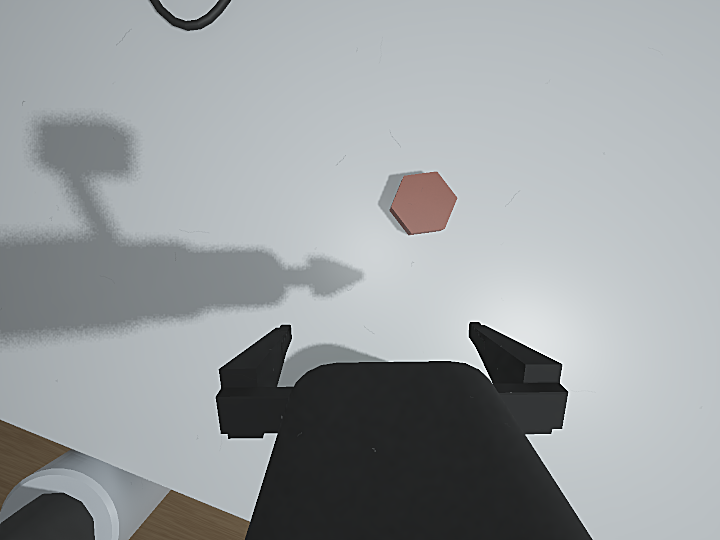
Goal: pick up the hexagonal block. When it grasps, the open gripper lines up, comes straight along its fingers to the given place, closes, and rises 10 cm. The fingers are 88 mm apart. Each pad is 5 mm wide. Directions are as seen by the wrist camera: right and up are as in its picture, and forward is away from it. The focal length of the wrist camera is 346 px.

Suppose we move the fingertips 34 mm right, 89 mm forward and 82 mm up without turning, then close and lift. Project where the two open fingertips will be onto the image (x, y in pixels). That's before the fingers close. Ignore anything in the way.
(360, 202) and (477, 200)

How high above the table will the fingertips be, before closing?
12 mm

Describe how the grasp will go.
It's held firmly, and lifts cleanly.
